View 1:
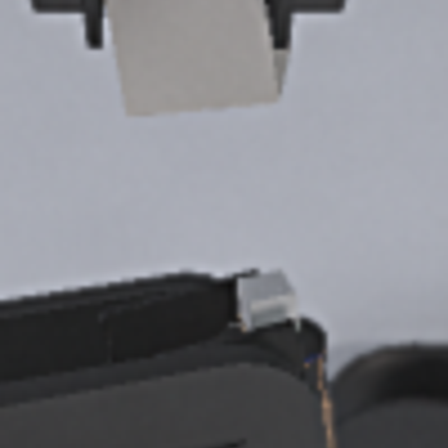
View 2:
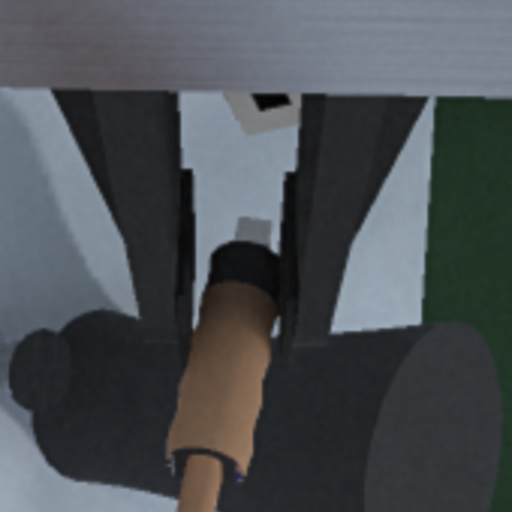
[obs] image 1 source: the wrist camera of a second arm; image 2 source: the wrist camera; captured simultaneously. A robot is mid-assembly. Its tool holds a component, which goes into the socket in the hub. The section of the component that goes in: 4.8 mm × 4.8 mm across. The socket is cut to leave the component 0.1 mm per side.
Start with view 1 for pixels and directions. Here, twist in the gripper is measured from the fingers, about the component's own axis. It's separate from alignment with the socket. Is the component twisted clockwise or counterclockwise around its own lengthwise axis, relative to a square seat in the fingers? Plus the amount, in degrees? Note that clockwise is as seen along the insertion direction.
0°
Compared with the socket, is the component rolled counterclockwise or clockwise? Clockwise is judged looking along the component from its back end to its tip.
clockwise
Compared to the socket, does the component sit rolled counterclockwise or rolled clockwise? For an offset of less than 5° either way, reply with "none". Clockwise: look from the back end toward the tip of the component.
clockwise
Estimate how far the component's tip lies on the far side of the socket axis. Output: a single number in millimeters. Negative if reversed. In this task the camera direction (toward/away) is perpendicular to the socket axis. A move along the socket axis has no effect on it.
2
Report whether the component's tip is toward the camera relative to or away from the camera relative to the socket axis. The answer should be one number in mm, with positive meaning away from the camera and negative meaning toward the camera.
2
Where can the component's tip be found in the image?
x=266, y=285
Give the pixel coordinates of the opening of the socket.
x=208, y=83
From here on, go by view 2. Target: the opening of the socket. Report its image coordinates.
x=269, y=96
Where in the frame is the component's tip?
x=255, y=228
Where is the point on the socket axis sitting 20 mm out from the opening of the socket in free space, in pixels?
x=264, y=202
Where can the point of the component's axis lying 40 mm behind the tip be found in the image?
x=201, y=483
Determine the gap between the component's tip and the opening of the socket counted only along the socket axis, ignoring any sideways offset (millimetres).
23 mm
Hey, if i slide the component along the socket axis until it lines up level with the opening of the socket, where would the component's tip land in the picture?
x=261, y=108
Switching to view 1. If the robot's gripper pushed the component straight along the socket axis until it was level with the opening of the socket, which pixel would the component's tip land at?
x=233, y=73
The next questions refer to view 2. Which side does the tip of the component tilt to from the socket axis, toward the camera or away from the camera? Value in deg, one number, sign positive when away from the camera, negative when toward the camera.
2
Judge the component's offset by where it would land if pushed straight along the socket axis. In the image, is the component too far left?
Yes
